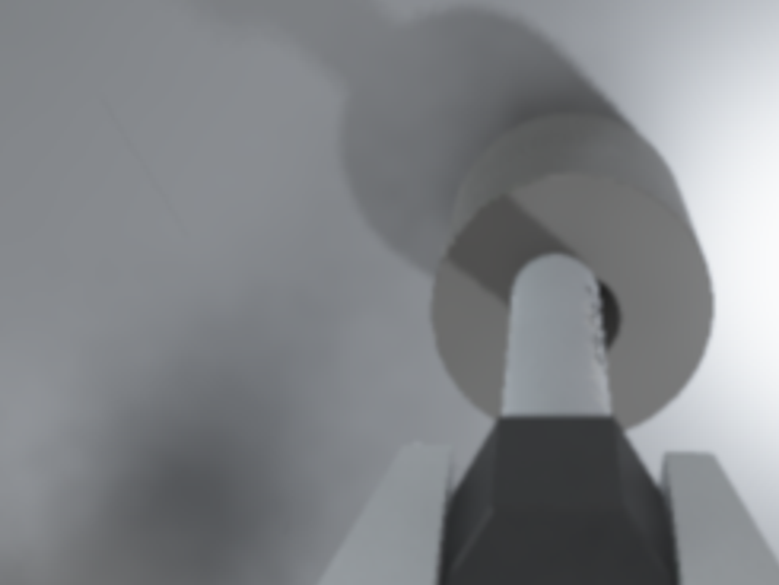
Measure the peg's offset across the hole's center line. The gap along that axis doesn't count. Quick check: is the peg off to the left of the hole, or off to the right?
It's off to the left.
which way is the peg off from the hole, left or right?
left
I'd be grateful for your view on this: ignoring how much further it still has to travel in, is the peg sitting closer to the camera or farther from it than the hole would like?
closer
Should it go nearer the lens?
No
